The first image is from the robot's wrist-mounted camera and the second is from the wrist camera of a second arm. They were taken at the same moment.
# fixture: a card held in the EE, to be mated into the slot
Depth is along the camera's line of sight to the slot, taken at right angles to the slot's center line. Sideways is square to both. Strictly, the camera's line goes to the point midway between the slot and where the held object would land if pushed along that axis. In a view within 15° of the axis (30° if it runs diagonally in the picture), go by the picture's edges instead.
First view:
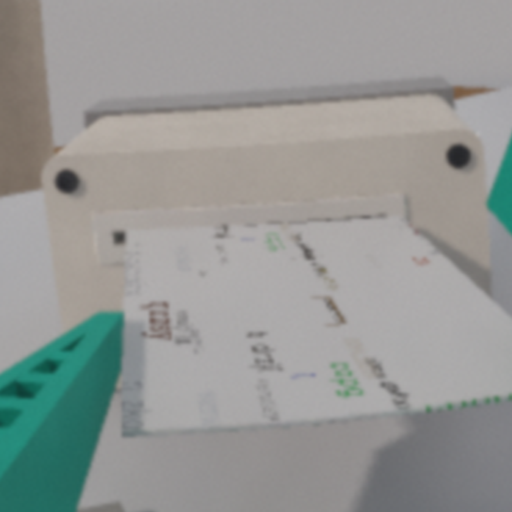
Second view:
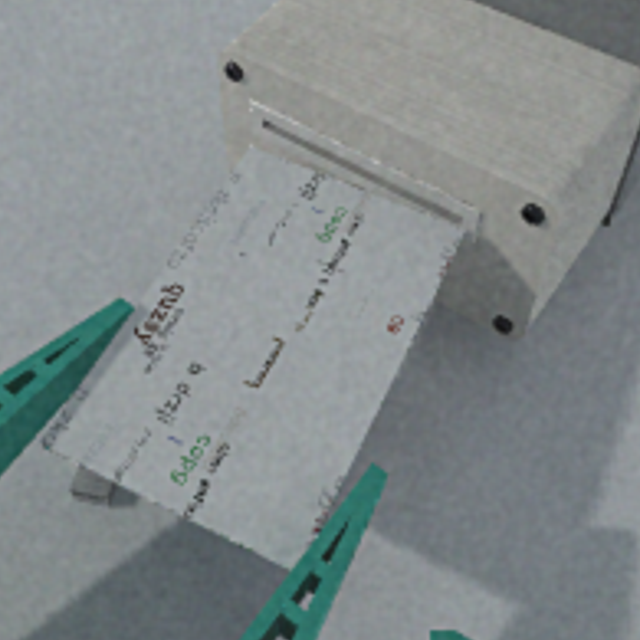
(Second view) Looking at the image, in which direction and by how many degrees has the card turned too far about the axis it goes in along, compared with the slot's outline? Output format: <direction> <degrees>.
clockwise 3

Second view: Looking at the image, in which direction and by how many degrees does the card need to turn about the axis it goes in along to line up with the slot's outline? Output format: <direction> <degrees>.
counterclockwise 3

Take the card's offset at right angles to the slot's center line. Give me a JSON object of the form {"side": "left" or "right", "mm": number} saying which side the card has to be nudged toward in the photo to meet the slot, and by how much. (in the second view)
{"side": "left", "mm": 2.3}

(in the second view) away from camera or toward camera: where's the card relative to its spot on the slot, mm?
toward camera, 4.3 mm

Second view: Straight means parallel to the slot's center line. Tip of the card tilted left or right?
Left

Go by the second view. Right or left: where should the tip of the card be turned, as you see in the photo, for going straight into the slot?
right

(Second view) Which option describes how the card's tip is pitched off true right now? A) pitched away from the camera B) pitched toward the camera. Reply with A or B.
A

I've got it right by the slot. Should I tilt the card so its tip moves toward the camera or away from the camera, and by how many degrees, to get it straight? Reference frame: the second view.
Tip toward the camera, 4°
